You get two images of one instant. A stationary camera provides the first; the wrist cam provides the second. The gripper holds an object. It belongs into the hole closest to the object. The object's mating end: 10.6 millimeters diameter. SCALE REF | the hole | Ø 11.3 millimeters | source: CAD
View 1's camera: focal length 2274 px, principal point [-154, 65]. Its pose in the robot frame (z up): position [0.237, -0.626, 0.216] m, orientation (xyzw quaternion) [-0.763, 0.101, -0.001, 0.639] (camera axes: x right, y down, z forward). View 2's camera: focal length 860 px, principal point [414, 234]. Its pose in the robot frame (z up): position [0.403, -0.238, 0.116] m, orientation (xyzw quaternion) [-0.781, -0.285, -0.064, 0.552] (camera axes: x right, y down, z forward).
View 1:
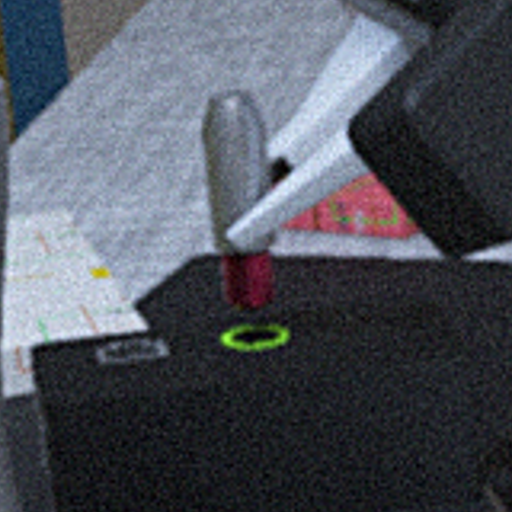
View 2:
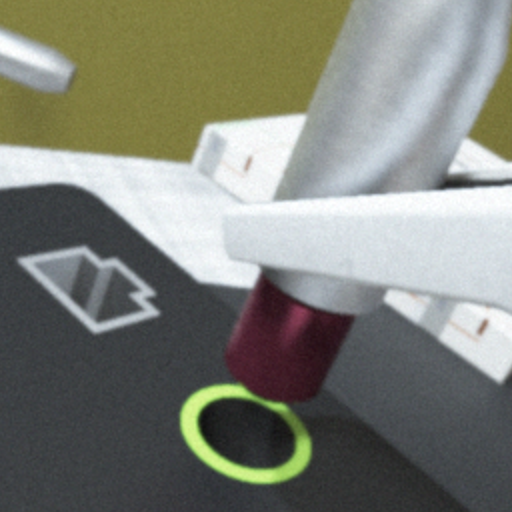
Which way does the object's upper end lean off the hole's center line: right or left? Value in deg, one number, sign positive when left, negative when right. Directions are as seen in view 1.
0
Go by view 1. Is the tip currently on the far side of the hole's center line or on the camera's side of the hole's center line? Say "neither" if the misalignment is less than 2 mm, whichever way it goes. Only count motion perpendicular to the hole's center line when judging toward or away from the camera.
neither
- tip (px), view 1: [251, 305]
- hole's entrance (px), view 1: [255, 336]
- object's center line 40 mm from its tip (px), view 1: [233, 126]
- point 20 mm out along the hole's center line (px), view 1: [246, 248]
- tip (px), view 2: [268, 379]
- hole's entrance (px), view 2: [247, 431]
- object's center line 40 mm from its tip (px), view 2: [433, 23]
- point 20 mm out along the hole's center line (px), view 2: [317, 280]
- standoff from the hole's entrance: 7 mm
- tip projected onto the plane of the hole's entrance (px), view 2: [245, 431]
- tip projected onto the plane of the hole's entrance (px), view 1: [254, 337]
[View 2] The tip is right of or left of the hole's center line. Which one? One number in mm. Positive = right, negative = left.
0
